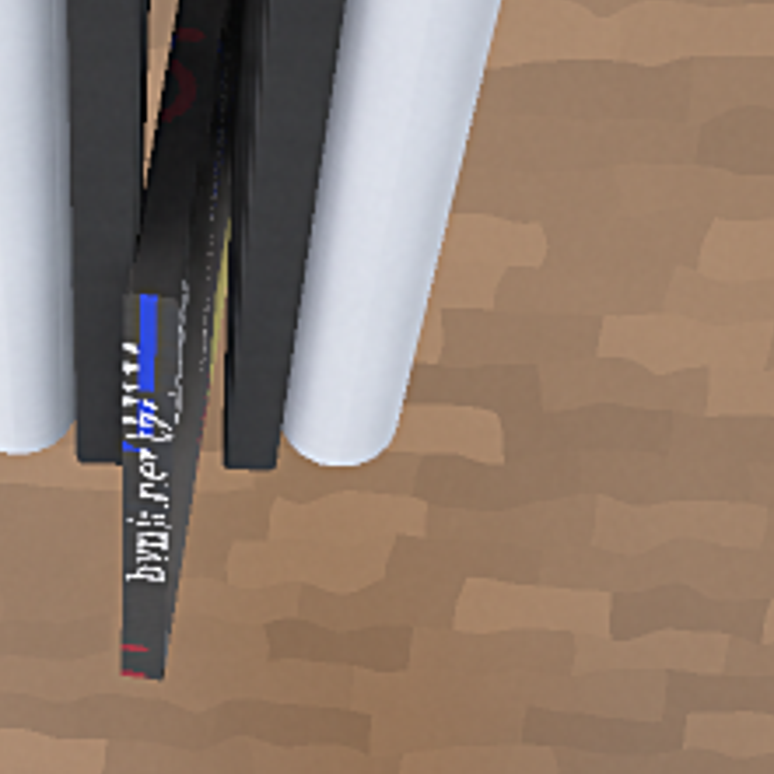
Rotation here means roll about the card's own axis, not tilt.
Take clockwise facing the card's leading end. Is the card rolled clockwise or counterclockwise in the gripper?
counterclockwise

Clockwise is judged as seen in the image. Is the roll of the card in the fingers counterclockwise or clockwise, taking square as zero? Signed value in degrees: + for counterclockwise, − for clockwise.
-6

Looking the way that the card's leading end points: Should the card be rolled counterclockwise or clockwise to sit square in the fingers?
counterclockwise
